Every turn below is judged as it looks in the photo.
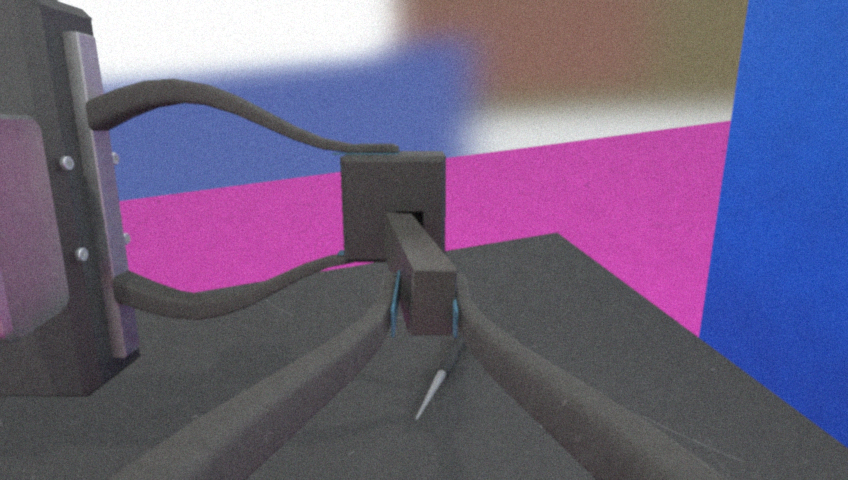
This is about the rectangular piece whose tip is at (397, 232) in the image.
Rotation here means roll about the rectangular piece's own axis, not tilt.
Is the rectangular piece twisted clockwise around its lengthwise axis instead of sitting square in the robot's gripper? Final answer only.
Yes
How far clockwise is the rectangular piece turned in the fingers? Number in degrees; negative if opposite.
2.9
